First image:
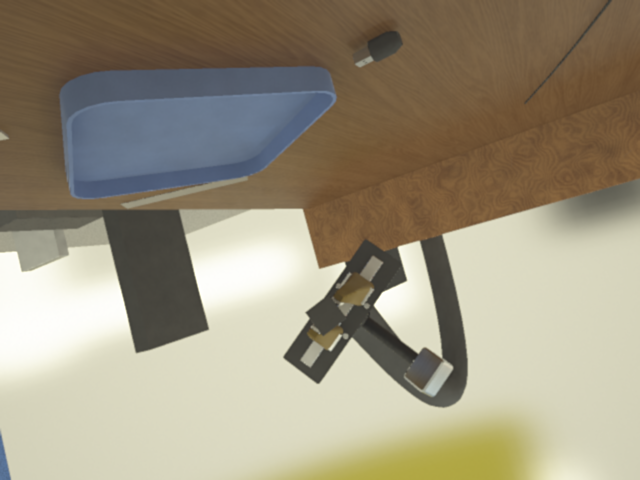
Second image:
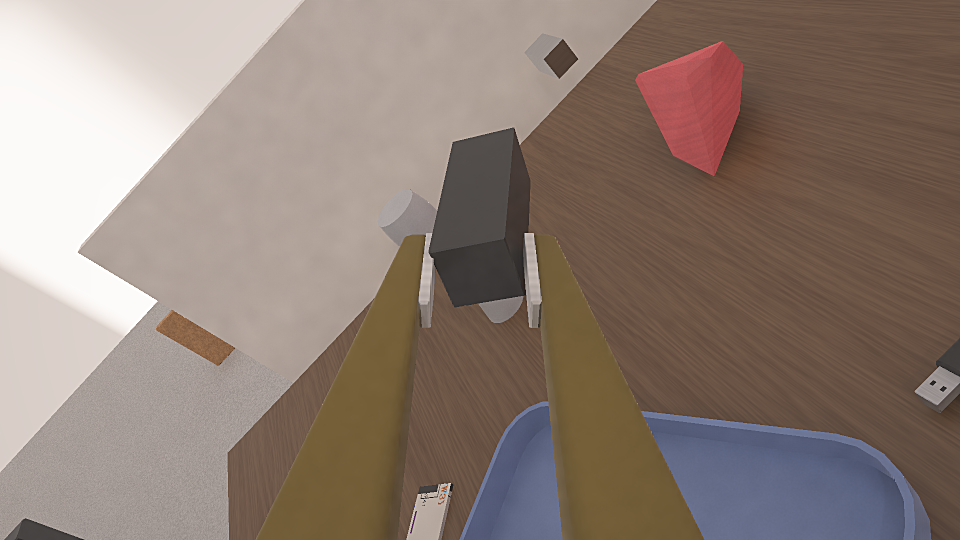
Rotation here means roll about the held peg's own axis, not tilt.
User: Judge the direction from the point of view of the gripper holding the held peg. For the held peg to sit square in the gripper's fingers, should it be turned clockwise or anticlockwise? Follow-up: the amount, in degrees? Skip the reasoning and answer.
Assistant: 17 degrees clockwise

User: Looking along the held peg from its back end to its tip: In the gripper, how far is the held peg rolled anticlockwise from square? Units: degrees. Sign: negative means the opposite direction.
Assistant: 17
